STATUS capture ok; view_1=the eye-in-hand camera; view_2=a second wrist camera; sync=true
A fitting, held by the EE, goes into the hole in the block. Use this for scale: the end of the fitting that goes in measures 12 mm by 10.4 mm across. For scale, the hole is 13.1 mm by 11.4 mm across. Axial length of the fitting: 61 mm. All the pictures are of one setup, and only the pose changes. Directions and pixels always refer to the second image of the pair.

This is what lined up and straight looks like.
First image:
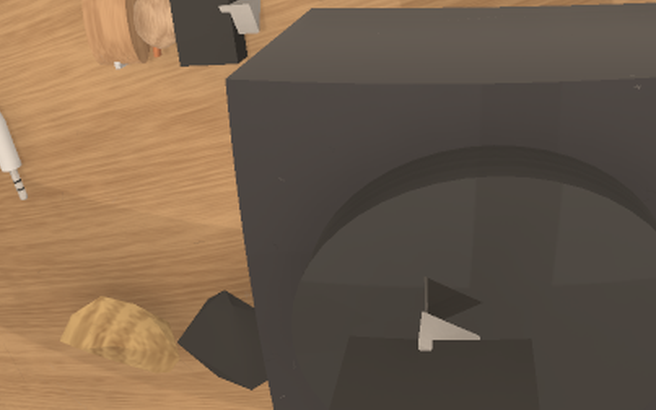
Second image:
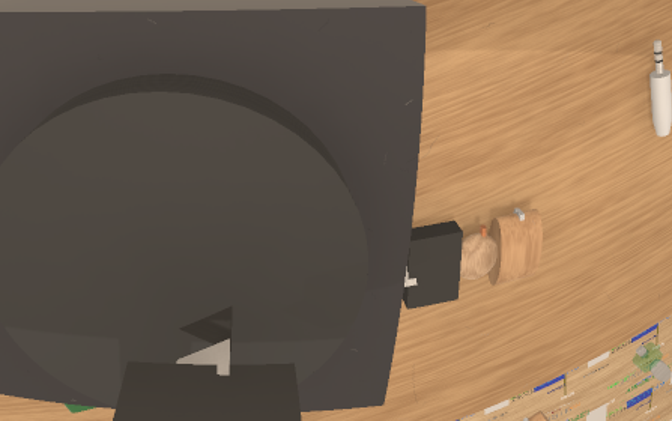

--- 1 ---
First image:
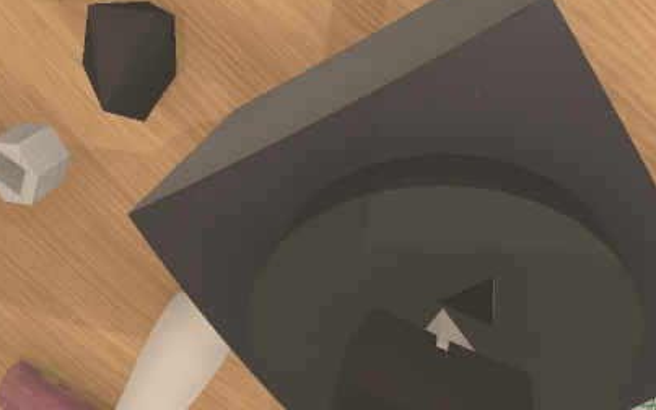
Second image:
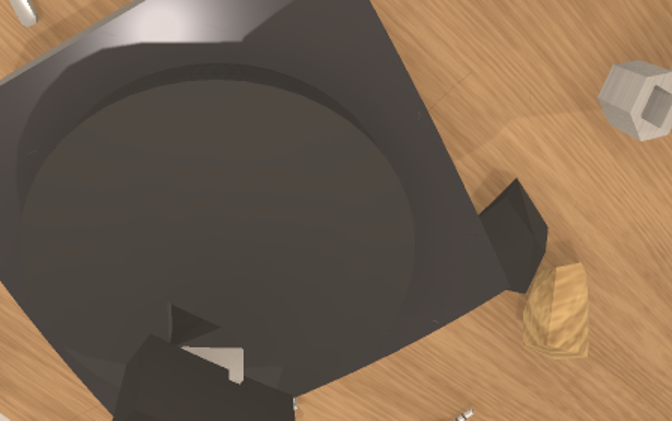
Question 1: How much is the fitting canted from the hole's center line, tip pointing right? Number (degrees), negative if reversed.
0
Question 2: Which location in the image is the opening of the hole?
(186, 326)
